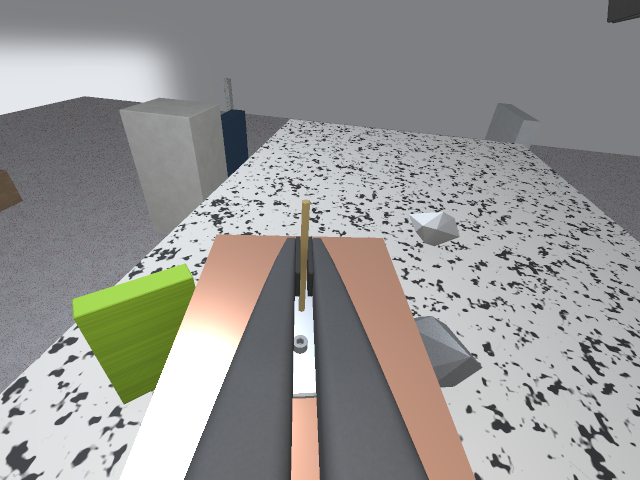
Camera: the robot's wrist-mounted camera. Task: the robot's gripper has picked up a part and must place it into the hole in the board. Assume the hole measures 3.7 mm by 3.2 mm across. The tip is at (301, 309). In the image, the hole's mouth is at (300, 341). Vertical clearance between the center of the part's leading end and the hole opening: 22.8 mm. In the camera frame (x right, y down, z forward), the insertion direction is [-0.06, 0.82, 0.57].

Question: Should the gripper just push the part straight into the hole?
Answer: Yes. It's lined up and straight, so guide it straight in.
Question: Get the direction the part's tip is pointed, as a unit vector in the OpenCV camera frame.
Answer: [-0.06, 0.82, 0.57]
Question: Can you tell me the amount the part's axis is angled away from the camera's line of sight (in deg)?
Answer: 42
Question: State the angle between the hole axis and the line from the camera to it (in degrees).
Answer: 37
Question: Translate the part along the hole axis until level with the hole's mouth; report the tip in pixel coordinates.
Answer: (300, 341)
